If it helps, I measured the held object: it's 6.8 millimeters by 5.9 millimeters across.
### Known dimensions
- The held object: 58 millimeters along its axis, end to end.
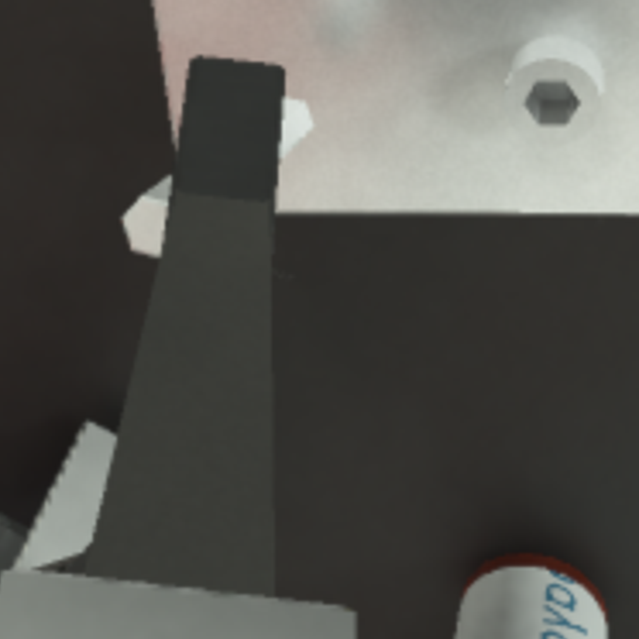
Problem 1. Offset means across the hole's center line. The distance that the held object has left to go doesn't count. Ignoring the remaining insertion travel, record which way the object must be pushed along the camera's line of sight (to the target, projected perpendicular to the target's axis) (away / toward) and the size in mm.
Toward, 10.4 mm
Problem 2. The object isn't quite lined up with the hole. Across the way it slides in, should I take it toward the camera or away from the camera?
toward
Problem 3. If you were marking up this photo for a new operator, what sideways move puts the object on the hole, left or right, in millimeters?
Right, 32.3 mm
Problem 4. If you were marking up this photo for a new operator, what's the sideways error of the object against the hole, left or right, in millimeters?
Left, 32.3 mm
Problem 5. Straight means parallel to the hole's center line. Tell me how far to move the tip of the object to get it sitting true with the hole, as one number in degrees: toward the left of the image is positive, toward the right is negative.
5°
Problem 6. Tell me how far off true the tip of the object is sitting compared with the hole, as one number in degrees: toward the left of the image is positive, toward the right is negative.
-5°
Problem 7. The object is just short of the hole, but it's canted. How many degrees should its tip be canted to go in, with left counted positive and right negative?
+5°
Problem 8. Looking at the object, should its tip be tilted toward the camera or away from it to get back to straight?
toward
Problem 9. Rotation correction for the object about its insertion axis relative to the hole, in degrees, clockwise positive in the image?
-14
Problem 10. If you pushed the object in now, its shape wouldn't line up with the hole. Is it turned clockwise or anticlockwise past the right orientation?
It's turned clockwise past it.
